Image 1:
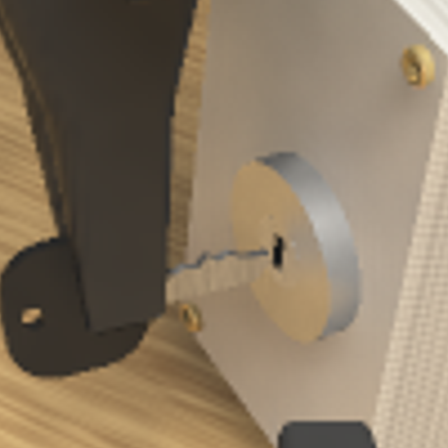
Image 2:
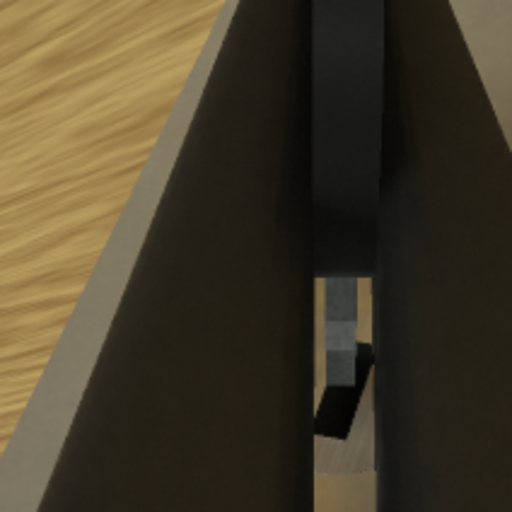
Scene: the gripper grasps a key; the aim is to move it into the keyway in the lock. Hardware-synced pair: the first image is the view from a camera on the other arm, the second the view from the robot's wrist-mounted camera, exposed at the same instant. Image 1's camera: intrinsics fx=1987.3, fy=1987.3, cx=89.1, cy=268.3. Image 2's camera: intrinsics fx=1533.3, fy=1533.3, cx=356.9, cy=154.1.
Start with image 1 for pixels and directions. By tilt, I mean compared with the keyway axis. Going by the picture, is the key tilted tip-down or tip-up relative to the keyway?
tip-down
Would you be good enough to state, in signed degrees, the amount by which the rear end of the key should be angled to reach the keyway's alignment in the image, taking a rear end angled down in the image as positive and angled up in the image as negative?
+5°
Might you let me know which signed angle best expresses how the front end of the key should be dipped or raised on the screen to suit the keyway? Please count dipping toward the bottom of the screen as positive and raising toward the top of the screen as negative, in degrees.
-5°
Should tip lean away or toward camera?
away
